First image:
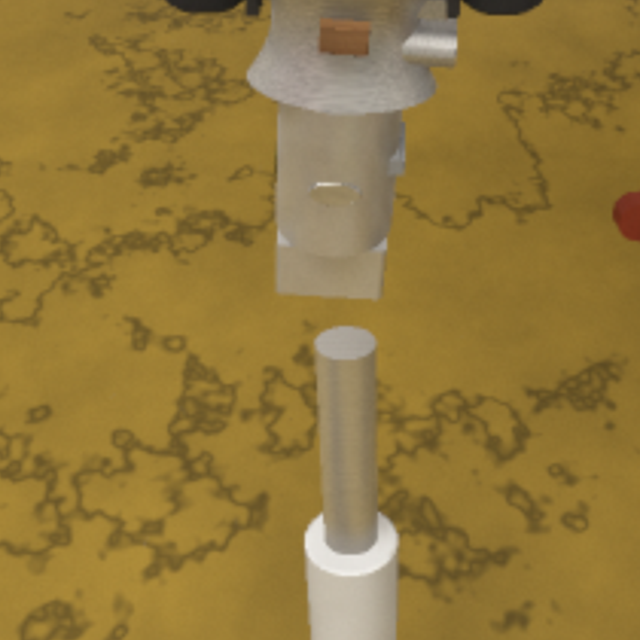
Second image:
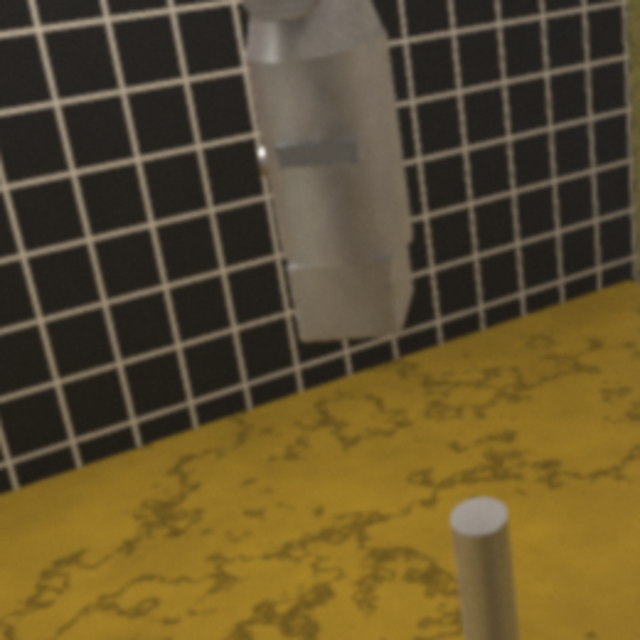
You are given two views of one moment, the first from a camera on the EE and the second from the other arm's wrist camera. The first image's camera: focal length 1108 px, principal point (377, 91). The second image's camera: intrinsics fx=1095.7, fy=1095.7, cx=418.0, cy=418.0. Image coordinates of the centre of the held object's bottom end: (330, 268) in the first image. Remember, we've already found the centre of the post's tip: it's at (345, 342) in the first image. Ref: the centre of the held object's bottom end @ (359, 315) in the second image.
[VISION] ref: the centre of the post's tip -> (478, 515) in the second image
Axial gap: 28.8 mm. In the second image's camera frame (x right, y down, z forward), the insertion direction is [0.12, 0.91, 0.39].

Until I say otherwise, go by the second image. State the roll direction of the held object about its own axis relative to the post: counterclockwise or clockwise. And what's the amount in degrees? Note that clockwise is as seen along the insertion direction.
Clockwise, 1 deg

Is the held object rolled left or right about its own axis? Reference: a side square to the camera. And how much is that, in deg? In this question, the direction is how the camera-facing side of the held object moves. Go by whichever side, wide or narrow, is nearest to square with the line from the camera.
Left, 12 deg

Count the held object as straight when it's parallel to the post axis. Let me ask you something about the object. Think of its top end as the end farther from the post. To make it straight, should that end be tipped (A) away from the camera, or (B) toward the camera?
A

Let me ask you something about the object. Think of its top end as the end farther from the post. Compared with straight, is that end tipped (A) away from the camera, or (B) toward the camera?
B

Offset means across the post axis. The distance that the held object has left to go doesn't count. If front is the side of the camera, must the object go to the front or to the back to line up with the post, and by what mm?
To the front, 3.0 mm.
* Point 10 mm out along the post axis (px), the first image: (344, 300)
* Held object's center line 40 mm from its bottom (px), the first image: (345, 33)
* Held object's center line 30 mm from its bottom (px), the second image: (320, 68)
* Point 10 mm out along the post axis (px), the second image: (471, 448)
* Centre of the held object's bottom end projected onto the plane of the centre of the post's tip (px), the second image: (388, 516)
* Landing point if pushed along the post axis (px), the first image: (335, 400)
